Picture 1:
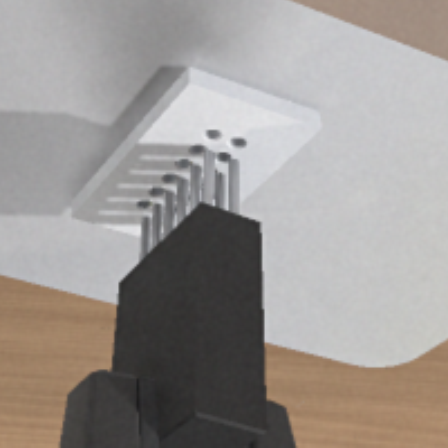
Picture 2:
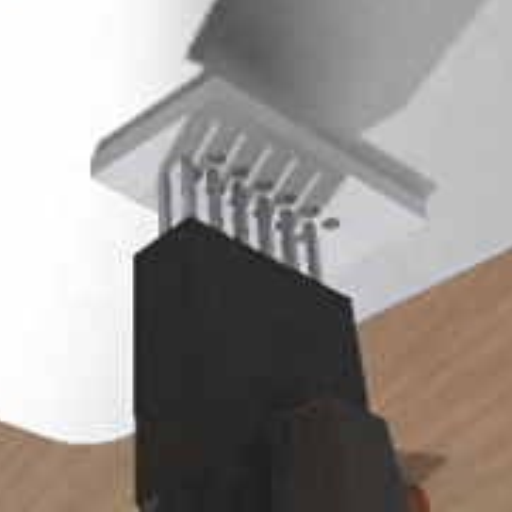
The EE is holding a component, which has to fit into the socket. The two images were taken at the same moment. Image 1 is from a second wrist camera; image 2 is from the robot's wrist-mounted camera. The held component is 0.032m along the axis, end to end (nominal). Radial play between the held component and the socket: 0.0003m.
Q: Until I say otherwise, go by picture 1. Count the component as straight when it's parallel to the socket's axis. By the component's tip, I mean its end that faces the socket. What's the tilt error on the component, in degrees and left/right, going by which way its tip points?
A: 3.9° right

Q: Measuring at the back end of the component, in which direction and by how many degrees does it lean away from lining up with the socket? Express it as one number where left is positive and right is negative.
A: +3.9°

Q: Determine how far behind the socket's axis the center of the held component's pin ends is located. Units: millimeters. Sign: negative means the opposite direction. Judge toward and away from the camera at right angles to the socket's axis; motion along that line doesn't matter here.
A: 2.8

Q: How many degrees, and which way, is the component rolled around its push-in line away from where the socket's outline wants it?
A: 1.9° counterclockwise.

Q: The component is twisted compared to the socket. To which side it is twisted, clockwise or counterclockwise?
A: Counterclockwise
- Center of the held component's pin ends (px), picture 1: x=188, y=191
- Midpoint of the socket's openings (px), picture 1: x=189, y=175
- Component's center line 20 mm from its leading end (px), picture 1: x=183, y=346
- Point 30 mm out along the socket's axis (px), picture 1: x=200, y=426
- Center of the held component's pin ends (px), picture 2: x=238, y=201
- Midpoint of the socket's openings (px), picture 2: x=263, y=200
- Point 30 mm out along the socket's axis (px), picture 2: x=287, y=511
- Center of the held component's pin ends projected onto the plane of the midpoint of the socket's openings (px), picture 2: x=237, y=197
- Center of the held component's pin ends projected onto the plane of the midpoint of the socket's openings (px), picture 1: x=188, y=187

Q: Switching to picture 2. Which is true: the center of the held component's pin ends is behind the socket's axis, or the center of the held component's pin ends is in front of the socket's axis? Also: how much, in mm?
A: 1.0 mm in front

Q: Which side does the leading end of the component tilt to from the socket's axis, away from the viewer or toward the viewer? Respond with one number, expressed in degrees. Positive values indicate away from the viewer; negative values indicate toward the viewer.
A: 3.6

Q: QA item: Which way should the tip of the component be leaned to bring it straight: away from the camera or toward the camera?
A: The tip should be leaned 3.6° toward the camera.
